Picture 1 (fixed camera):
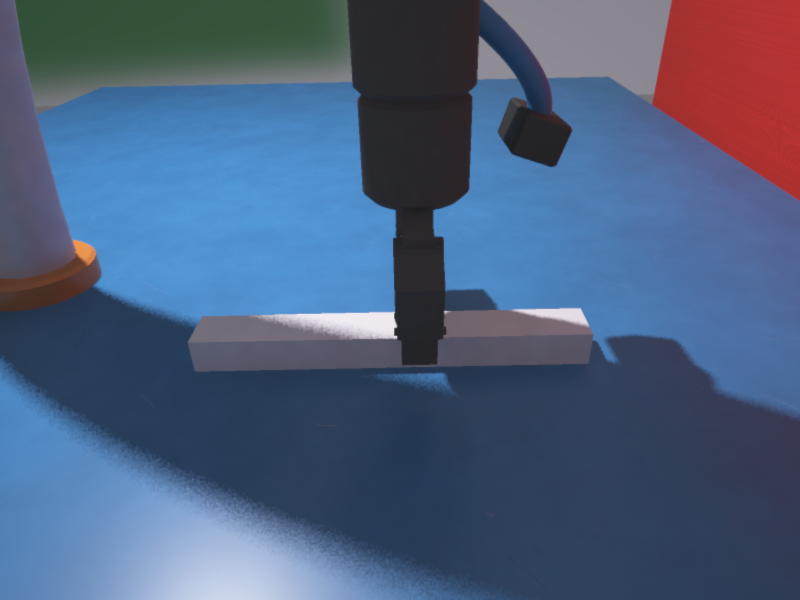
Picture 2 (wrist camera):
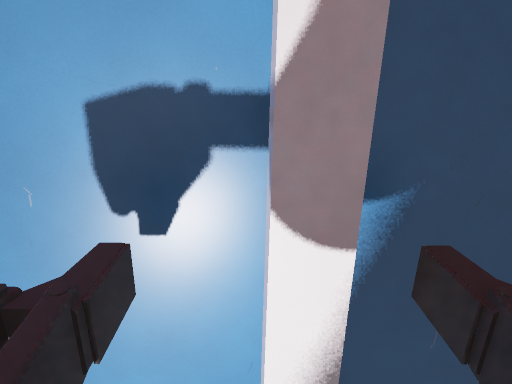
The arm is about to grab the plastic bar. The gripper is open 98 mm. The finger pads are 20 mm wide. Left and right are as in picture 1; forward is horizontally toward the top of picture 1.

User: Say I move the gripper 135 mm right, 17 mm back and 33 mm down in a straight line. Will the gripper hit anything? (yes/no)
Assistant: yes
